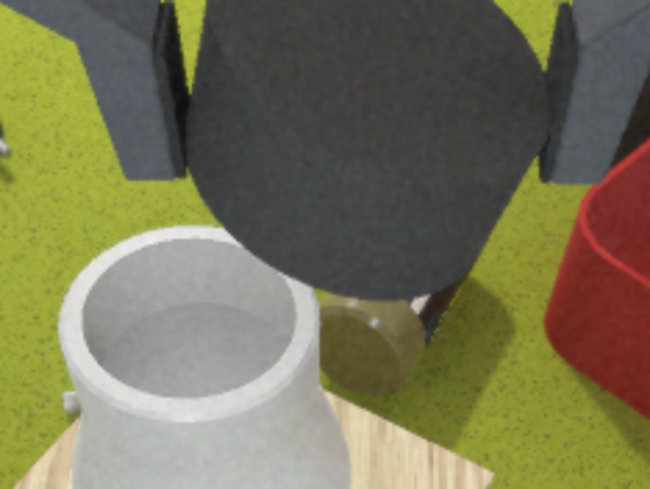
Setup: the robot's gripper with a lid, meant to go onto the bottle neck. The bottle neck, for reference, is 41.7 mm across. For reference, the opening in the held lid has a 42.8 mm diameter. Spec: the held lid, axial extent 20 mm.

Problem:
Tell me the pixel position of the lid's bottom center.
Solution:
(342, 176)

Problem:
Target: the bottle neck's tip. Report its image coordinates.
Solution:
(189, 314)

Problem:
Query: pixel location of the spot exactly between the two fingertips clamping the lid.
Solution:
(363, 154)

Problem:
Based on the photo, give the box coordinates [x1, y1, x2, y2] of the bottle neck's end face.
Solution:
[62, 226, 314, 413]

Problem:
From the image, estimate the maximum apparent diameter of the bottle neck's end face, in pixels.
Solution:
252 px

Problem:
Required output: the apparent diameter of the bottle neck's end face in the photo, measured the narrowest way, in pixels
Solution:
187 px

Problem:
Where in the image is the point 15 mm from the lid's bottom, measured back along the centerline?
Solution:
(376, 82)

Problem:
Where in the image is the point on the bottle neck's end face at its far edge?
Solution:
(189, 225)

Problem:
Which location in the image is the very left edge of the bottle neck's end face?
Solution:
(62, 317)

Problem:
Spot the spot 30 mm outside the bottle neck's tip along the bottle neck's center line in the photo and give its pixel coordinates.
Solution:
(163, 141)

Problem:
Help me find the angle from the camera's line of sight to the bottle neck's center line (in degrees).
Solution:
45 deg

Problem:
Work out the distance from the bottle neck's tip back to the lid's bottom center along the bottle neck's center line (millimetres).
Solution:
19.1 mm

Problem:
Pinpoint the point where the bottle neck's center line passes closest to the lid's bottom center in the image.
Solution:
(174, 212)

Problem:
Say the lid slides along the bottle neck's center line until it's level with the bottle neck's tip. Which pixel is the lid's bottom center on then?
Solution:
(337, 279)

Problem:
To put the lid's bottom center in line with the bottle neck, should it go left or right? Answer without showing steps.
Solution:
left

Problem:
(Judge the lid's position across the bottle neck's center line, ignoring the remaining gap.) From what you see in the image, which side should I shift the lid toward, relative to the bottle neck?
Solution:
The left

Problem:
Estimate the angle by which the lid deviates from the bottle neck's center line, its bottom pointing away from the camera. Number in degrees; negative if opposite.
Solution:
3

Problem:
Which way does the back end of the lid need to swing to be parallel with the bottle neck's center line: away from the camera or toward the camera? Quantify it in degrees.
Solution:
away, 3 deg

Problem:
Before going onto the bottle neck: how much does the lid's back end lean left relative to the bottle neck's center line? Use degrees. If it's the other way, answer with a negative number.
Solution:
-15

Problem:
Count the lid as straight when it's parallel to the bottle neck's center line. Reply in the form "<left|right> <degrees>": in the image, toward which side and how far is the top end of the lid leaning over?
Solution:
right 15

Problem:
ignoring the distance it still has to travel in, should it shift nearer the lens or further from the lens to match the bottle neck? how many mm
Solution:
nearer the lens, 6.9 mm
